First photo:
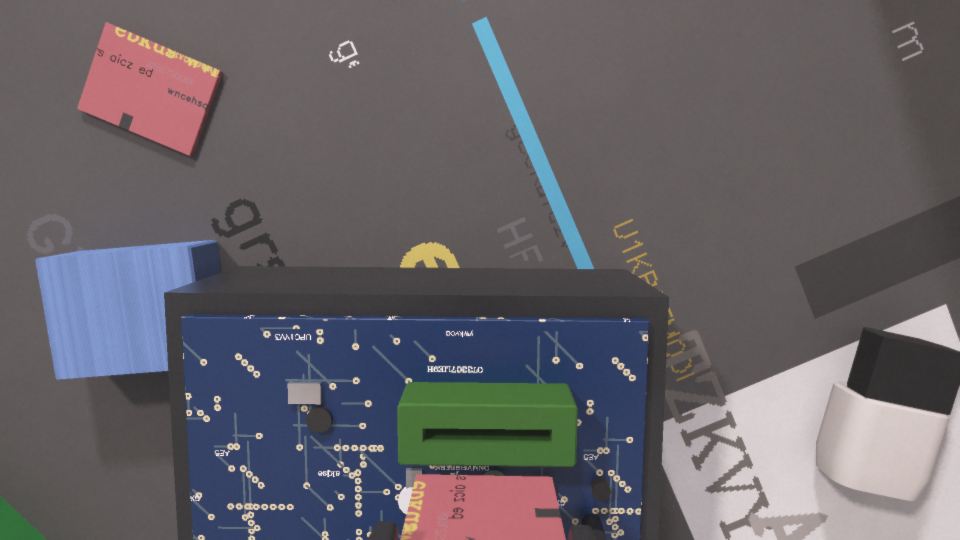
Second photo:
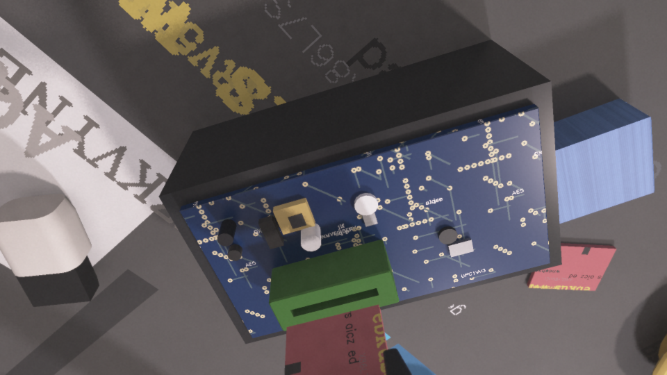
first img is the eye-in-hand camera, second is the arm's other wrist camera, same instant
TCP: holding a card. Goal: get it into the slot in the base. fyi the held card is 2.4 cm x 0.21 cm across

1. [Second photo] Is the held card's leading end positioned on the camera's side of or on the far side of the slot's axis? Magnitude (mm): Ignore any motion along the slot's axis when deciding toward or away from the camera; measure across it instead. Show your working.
The second photo: leading end at (333, 318), slot at (334, 302)
The first photo: leading end at (483, 480), slot at (487, 436)
Let g be the gap along the axis, d the offset away from the second photo's camera, and s the offset to the right in the second photo
s ≈ -0.5 mm
In the second photo it looks 3.7 mm out along the axis: 0.7 g + 0.71 d = 3.7
In the first photo it looks 7.7 mm out along the axis: 0.37 g - 0.9 d - 0.23 s = 7.7
Solving: g = 9.8 mm, d = -4.4 mm
Answer: Camera's side, 4.4 mm
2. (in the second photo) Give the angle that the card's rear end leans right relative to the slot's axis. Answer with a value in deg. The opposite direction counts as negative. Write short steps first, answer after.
Leading end at (333, 318)
10 mm back along its center line: (335, 350)
If it were straight, that would be at (335, 350)
The difference has a component of 0.0 px left
At about 4.29 px/mm, that's 0.0 / 4.29 = 0.0 mm
Its rear end leans asin(0.0 / 10) = 0° that way
Answer: 0
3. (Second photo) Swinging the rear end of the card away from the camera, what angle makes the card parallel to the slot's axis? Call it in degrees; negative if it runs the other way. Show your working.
Leading end at (333, 318)
10 mm back along its center line: (335, 350)
If it were straight, that would be at (335, 350)
The difference has a component of 0.0 px away from the camera
At about 2.92 px/mm, that's 0.0 / 2.92 = 0.0 mm
Its rear end leans asin(0.0 / 10) = 0° that way
Answer: 0
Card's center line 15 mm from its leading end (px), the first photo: (483, 523)
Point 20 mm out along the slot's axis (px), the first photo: (487, 483)
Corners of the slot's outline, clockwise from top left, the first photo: (422, 428), (552, 429), (551, 443), (422, 442)
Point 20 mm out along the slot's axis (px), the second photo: (338, 363)
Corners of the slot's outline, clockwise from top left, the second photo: (290, 310), (376, 288), (379, 295), (293, 317)
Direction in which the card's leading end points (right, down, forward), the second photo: [-0.05, -0.51, 0.86]
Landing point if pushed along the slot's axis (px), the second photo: (331, 290)
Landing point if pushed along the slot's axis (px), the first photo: (484, 457)
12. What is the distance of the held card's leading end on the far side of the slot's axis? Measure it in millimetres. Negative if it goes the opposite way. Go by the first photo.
+4.4
